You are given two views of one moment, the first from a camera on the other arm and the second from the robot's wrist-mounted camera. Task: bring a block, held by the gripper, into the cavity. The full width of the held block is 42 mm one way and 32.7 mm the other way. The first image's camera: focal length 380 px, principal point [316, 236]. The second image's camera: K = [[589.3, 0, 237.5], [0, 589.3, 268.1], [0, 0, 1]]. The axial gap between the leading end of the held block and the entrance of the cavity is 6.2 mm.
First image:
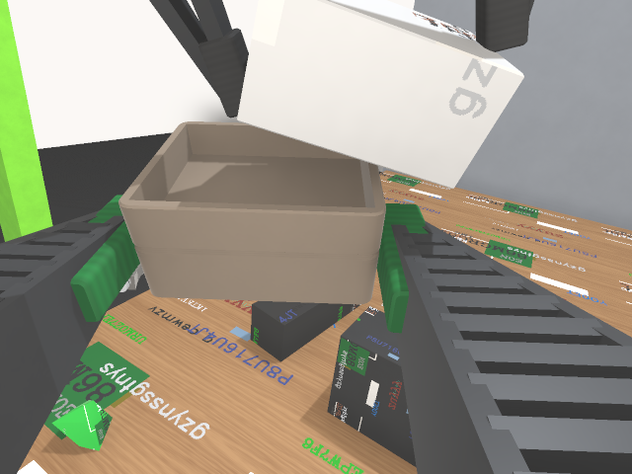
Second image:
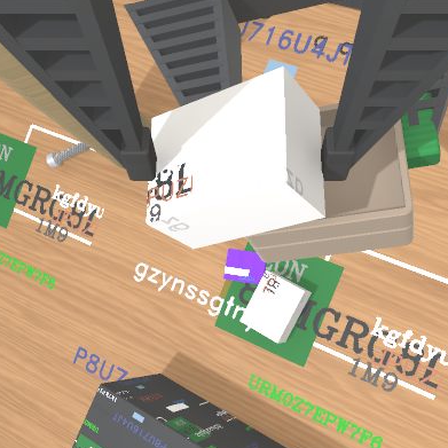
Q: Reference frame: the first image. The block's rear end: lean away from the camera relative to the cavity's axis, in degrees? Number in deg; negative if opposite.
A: -1
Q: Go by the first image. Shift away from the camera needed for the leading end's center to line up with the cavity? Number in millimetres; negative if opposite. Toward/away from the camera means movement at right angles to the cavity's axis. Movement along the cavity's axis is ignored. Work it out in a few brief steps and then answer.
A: The first image: leading end at [348, 122], cavity at [264, 158]
The second image: leading end at [255, 181], cavity at [319, 163]
Let g be the gap along the axis, d the offset away from the first image's camera, and s the offset to the right in the first image
s ≈ 18.1 mm
In the first image it looks 6.7 mm out along the axis: 0.89 g + 0.45 d - 0.05 s = 6.7
In the second image it looks 0.9 mm out along the axis: 0.5 g - 0.86 d + 0.11 s = 0.9
Solving: g = 6.1 mm, d = 4.8 mm
=> -4.8
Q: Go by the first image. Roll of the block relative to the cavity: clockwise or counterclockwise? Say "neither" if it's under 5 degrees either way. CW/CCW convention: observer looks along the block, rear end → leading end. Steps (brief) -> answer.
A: Across its leading end, its midline runs from [254, 91] to [436, 151]
Matched to the cavity, that would run from [253, 92] to [436, 150]
So it's rolled about 2° clockwise
=> neither
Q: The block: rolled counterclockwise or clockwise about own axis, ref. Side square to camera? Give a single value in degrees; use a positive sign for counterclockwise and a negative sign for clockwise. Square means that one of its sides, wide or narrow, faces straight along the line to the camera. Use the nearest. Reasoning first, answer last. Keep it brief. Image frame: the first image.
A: Across its leading end, its midline runs from [254, 91] to [436, 151]
Square to the camera, that would run from [257, 87] to [438, 157]
So it's rolled about 8° counterclockwise
=> 8
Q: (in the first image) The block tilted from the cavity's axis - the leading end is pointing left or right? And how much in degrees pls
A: 16 degrees left
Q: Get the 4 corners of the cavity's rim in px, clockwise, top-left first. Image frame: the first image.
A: [186, 123], [362, 128], [375, 207], [128, 200]
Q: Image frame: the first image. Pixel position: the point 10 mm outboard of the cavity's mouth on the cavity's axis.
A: [261, 112]
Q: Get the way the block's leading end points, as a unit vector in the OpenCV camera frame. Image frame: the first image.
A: [-0.29, 0.74, 0.61]
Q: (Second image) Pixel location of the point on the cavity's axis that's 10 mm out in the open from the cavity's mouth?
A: [313, 146]
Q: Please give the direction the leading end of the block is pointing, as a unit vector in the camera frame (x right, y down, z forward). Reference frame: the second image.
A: [0.53, 0.29, 0.80]
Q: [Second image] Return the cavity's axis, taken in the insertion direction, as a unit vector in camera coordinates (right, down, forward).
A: [0.27, 0.32, 0.91]
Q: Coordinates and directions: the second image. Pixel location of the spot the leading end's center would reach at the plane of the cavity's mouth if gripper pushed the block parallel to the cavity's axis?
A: [260, 191]
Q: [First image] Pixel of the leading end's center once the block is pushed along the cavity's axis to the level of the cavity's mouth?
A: [346, 149]
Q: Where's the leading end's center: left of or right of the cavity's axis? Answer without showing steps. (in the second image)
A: Left
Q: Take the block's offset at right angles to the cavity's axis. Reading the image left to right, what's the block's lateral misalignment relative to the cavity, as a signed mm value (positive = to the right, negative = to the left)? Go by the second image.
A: -18.8 mm
